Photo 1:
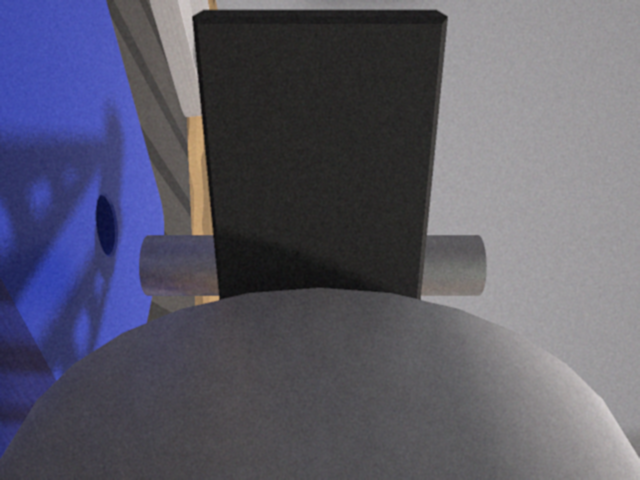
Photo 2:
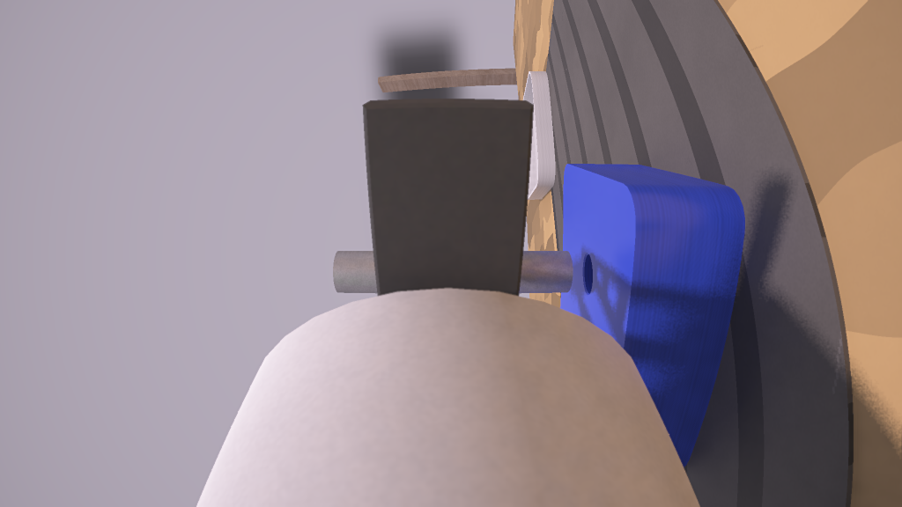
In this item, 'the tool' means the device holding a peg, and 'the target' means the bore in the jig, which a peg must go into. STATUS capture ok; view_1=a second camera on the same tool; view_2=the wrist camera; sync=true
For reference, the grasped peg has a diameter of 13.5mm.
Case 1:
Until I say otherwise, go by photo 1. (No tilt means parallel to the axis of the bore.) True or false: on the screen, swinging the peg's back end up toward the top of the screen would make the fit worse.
False
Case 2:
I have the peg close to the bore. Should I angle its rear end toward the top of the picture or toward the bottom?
Top
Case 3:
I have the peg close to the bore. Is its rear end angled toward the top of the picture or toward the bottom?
Bottom
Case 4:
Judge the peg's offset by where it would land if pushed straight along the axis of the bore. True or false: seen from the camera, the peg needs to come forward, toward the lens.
False
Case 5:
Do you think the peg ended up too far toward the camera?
Yes
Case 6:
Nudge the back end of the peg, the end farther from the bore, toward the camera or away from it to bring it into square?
Away from it
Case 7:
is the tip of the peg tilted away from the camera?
yes
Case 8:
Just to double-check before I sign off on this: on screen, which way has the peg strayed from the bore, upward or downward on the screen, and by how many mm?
Downward, 10.0 mm
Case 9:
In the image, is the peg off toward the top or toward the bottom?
Bottom
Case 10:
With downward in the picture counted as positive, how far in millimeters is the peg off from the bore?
+10.0 mm
